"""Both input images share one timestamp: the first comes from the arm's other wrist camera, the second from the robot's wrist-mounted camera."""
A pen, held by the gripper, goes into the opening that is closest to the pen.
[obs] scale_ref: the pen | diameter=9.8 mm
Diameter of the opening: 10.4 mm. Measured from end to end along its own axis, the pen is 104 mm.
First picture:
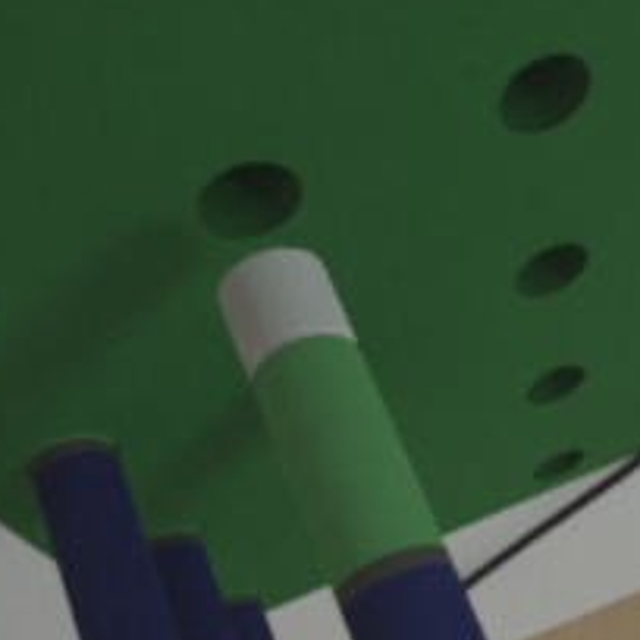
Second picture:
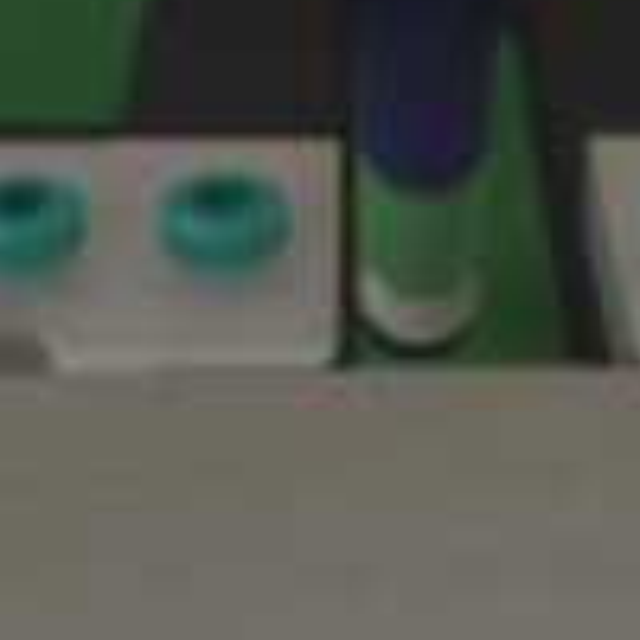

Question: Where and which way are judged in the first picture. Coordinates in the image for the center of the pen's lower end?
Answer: (268, 276)
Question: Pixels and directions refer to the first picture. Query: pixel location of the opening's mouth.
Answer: (250, 201)
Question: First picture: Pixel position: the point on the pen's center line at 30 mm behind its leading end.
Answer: (387, 563)
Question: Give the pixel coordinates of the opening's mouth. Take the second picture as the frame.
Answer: (417, 300)
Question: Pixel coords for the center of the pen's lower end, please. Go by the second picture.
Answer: (418, 289)
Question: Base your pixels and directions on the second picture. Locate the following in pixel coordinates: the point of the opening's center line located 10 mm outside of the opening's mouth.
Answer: (418, 258)
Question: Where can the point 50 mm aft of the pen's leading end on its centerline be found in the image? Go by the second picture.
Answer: (427, 16)
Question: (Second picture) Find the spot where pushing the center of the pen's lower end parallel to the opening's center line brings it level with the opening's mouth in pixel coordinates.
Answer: (417, 335)
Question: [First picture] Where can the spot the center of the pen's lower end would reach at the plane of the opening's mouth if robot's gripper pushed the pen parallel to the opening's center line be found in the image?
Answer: (231, 186)
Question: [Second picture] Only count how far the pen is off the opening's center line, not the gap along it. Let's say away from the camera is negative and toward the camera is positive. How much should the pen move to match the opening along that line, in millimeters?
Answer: -3 mm
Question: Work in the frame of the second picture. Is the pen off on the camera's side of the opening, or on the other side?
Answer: the camera's side
